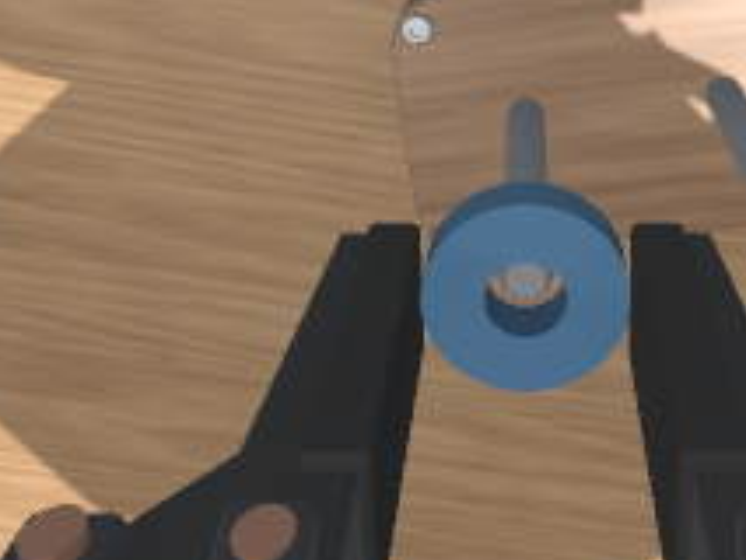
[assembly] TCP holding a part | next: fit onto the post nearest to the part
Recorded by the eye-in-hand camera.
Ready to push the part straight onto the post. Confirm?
Not yet. Shift the part 0.13 cm away from the viewer. Then guide it straight on.
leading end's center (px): (525, 271)
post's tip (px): (526, 280)
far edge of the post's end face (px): (526, 299)
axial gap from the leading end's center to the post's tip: 0.02 cm
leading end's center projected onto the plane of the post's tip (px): (525, 270)
